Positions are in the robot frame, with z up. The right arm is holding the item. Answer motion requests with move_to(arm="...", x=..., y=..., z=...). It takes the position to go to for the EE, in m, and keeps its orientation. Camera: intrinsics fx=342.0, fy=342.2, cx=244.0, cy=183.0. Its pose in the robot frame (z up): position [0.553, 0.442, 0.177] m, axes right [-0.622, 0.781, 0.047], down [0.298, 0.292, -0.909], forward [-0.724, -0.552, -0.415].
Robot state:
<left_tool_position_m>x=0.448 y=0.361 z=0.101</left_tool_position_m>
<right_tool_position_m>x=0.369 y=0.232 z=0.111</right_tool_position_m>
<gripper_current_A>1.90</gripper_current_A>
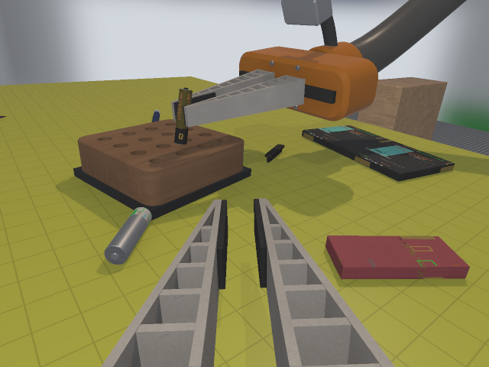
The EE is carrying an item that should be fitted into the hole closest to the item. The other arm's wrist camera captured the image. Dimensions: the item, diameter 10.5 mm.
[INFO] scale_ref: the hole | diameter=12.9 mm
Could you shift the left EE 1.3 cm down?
move_to(arm="left", x=0.448, y=0.361, z=0.088)
